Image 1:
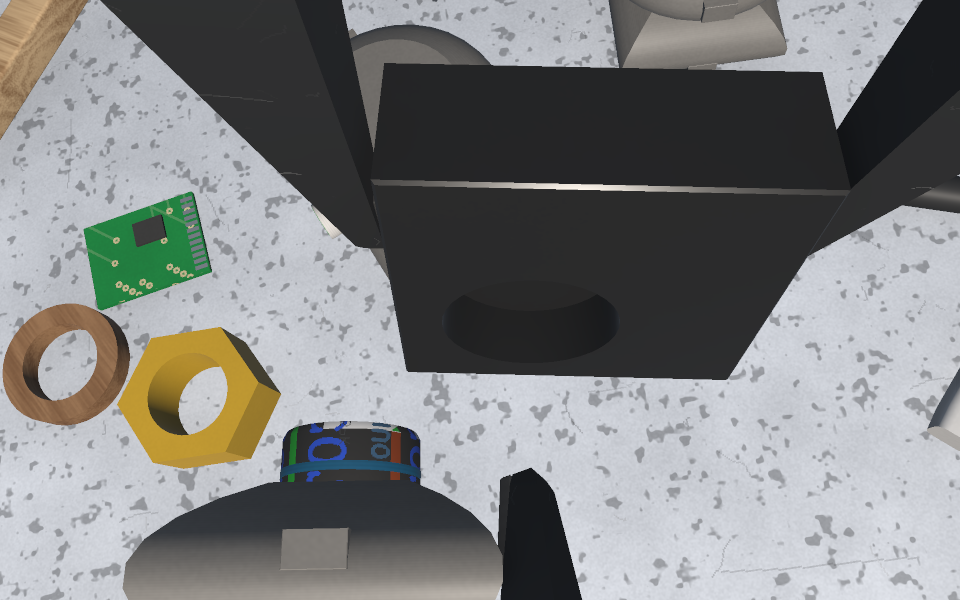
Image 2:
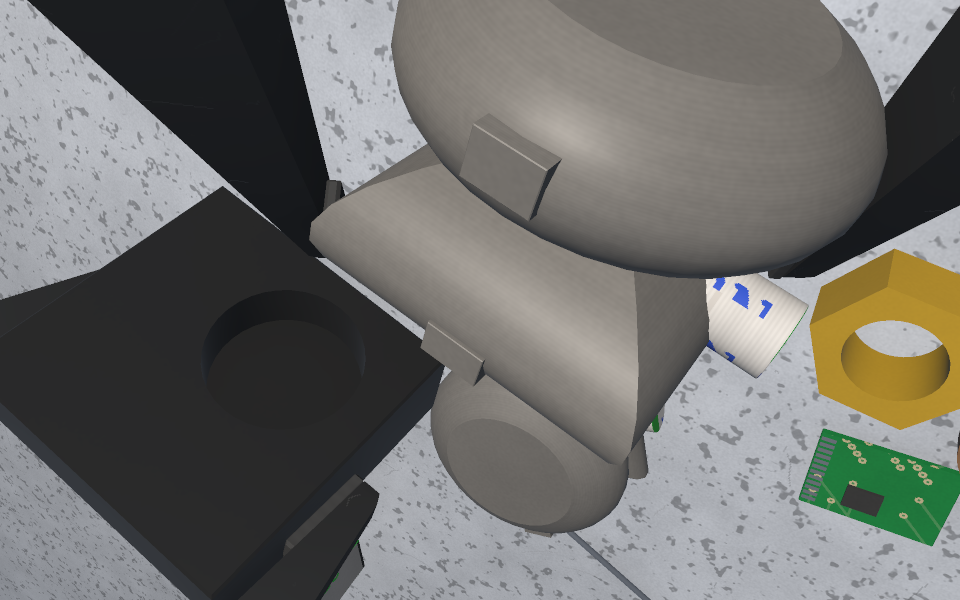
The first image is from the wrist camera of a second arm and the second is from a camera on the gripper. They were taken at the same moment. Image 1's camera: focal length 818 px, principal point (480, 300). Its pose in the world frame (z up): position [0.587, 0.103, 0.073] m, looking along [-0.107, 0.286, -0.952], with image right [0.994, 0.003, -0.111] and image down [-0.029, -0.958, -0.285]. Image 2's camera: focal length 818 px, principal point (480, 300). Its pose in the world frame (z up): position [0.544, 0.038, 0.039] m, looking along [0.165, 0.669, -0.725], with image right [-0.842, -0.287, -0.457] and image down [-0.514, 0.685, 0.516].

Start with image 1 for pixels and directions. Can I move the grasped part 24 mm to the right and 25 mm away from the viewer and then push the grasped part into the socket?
Not yet. That move goes the wrong way. Tilt the grasped part's back end 3.2° to the left and 7.9° toward the viewer, pivoting on its tip. Shift the grasped part 24 mm to the right and 25 mm toward the viewer. Then slide it straight in.
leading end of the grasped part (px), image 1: (352, 435)
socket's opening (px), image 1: (530, 325)
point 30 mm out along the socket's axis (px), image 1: (531, 566)
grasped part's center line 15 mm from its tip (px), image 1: (348, 539)
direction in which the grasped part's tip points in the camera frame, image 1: [-0.02, -0.93, 0.36]
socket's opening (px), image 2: (284, 356)
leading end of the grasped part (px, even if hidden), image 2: (529, 334)
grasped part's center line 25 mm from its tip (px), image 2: (584, 205)
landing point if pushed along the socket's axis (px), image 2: (518, 359)
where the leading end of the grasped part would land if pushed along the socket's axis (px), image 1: (357, 391)

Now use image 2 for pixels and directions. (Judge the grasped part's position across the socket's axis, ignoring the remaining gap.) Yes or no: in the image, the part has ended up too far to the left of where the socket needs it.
No

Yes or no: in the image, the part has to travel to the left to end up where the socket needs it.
Yes

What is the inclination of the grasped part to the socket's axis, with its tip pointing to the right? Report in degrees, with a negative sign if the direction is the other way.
-1.8

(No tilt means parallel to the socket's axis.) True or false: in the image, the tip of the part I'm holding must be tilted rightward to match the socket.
True
